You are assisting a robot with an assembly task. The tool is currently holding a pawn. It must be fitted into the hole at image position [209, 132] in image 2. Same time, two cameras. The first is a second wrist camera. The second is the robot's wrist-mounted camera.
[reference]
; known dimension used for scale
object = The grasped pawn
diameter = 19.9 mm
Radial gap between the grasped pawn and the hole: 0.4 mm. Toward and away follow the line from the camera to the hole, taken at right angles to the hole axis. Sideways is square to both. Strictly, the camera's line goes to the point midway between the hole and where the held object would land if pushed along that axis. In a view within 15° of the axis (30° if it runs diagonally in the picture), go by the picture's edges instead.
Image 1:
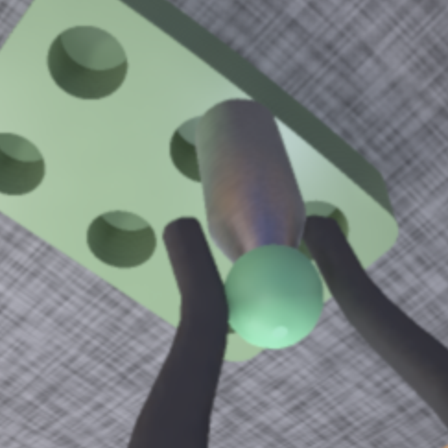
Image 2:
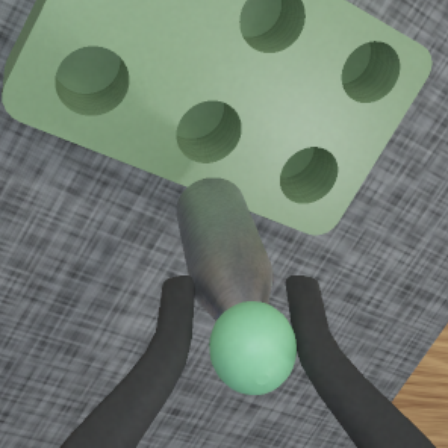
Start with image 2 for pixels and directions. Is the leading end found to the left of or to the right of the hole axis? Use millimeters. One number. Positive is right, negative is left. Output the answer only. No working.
-11

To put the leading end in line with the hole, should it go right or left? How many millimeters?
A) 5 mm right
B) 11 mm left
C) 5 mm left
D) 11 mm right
D

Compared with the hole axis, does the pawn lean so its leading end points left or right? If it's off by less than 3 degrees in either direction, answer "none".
right

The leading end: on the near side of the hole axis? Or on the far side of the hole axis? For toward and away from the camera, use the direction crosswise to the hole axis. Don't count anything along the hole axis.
far side

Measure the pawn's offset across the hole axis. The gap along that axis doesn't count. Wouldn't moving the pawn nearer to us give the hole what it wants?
Yes
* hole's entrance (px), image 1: [208, 150]
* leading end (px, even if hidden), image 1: [236, 135]
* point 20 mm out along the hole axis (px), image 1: [206, 191]
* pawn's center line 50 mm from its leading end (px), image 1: [268, 274]
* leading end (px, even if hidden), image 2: [210, 207]
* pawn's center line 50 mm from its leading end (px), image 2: [246, 327]
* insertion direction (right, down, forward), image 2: [-0.27, -0.32, 0.91]
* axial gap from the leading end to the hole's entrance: 18 mm
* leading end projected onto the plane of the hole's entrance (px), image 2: [195, 179]
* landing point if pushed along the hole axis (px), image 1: [235, 101]
